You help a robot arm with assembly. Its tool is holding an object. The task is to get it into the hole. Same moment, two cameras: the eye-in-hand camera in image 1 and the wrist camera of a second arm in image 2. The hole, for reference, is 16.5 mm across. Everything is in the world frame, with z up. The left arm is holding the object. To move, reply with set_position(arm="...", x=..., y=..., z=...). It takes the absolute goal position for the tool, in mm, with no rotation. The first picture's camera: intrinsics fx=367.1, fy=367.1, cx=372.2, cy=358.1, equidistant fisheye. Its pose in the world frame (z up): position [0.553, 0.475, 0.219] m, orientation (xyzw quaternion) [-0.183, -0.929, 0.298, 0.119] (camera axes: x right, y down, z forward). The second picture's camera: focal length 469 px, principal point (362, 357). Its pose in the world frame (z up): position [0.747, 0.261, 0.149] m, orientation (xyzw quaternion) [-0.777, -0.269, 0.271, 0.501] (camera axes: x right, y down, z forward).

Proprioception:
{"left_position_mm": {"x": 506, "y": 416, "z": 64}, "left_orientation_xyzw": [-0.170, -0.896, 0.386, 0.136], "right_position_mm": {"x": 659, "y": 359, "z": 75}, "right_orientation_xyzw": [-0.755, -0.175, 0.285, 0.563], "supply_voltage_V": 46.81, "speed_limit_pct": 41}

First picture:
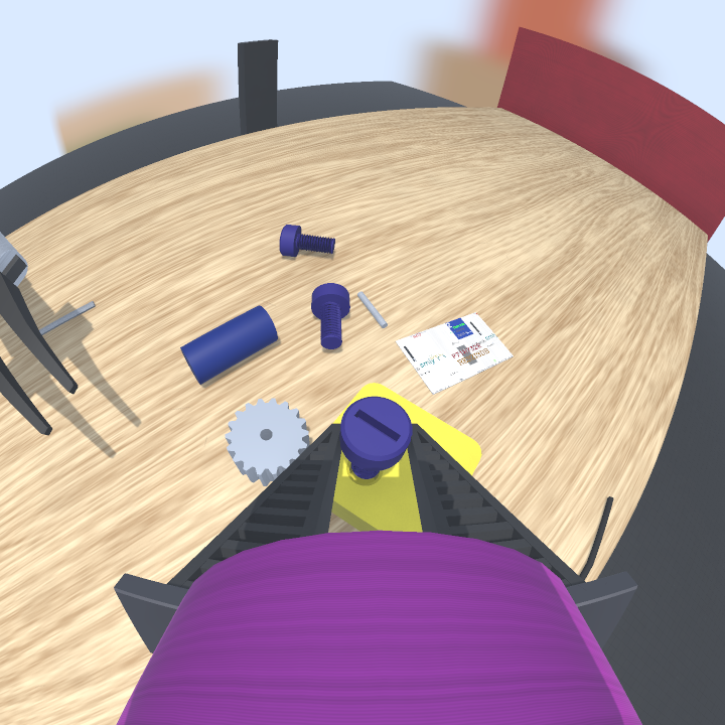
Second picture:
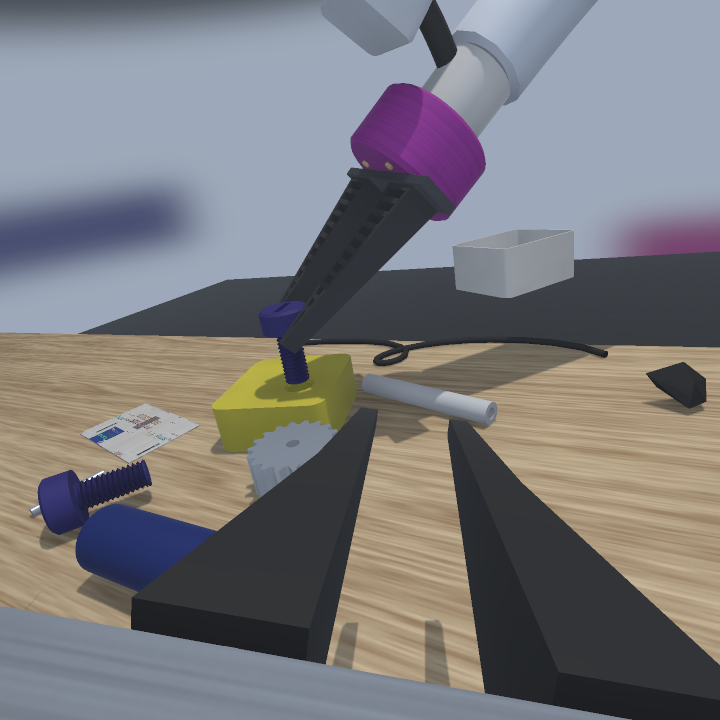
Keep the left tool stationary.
set_position(arm="left", x=506, y=416, z=64)
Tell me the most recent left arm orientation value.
[-0.170, -0.896, 0.386, 0.136]
